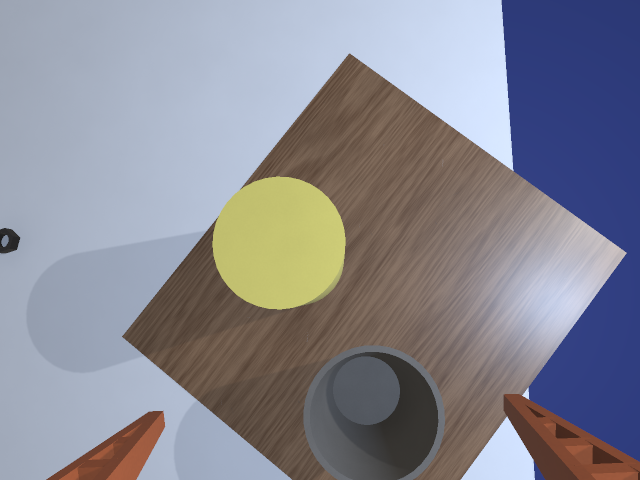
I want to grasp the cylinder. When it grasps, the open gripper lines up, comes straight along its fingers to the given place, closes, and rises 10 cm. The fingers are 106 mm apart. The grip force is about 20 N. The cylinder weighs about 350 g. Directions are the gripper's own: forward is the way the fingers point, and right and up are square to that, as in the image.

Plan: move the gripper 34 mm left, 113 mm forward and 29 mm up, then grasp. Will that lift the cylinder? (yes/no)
yes

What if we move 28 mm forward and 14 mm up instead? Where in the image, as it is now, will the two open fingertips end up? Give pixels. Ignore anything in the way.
[183, 345] and [476, 329]

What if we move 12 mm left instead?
[126, 420] and [463, 404]

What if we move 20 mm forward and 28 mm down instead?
[190, 462] and [485, 449]

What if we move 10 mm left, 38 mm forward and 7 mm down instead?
[171, 389] and [443, 376]

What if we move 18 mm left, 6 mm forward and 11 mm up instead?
[111, 380] and [439, 363]

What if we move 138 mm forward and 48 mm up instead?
[234, 220] and [420, 209]
